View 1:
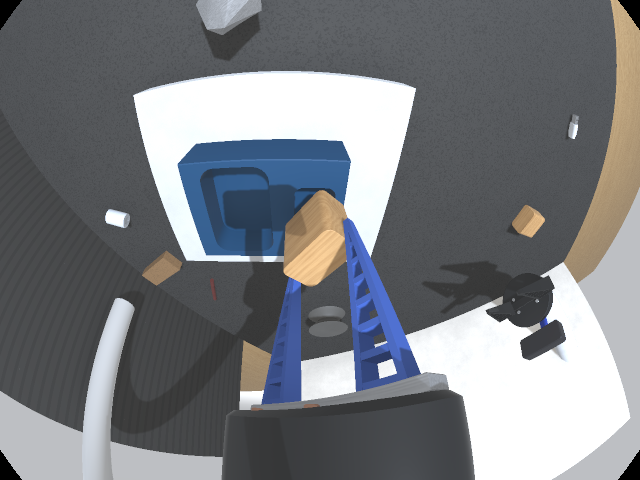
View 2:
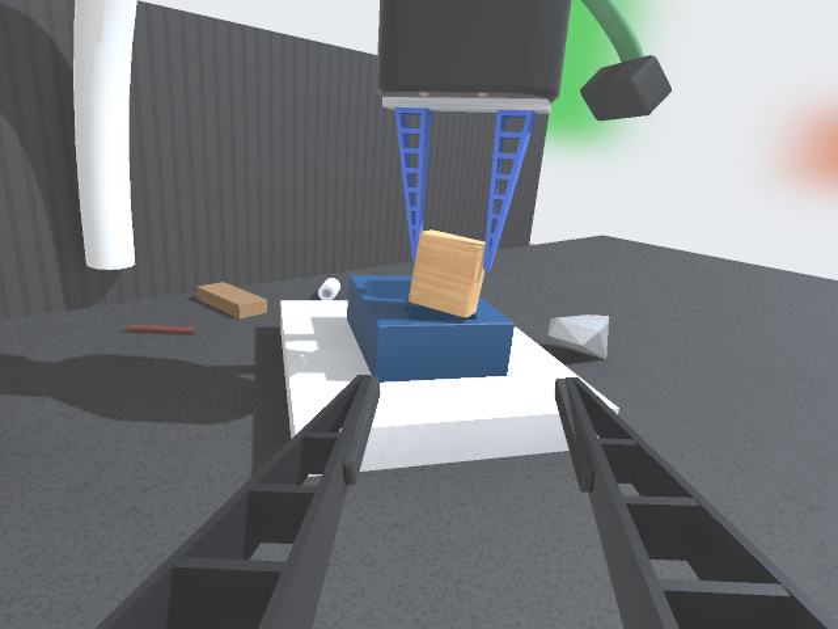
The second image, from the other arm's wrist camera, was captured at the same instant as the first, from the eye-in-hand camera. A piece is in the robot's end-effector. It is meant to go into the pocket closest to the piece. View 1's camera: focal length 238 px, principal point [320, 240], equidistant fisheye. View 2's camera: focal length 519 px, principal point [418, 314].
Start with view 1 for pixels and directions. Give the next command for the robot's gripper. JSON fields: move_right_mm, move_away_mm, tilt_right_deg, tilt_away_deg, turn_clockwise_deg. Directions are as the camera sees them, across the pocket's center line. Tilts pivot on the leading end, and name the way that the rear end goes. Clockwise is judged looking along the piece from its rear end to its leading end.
{"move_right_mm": -0.2, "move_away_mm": 1.1, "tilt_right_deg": -1, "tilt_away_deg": 5, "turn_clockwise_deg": -38}
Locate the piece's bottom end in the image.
[314, 217]
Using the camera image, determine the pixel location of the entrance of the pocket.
[313, 214]
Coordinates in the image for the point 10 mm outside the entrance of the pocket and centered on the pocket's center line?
[314, 223]
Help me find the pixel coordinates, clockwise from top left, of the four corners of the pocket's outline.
[294, 187], [336, 188], [330, 237], [294, 237]
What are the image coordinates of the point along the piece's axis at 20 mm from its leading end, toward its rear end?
[316, 234]
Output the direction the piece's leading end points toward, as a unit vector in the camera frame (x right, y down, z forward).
[-0.08, -0.63, 0.78]
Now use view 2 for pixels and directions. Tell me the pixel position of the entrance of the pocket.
[439, 313]
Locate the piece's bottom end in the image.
[442, 306]
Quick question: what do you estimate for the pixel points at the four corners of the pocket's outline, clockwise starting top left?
[400, 306], [464, 305], [480, 319], [412, 321]
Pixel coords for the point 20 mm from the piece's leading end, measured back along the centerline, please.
[448, 276]
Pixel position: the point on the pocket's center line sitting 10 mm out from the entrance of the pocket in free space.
[441, 298]
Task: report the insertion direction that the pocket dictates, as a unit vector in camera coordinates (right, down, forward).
[-0.08, 0.94, 0.32]
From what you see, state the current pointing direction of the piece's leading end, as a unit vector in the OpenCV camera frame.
[-0.17, 0.94, 0.29]
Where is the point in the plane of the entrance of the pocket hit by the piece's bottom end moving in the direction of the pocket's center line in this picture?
[441, 313]
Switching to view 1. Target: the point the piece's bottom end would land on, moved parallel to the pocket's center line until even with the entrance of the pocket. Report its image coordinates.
[313, 213]
